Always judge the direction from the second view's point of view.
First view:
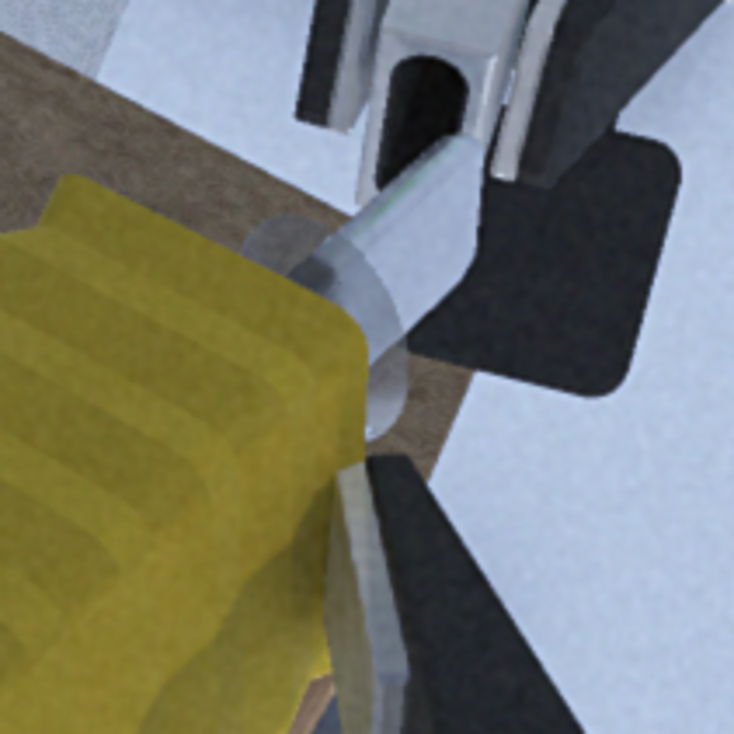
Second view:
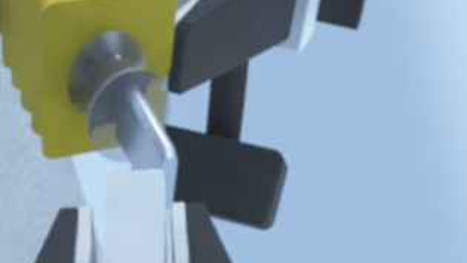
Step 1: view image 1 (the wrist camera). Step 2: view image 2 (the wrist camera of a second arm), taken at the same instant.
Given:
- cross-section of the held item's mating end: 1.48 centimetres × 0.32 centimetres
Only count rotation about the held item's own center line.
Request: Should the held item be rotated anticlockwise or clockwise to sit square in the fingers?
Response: anticlockwise
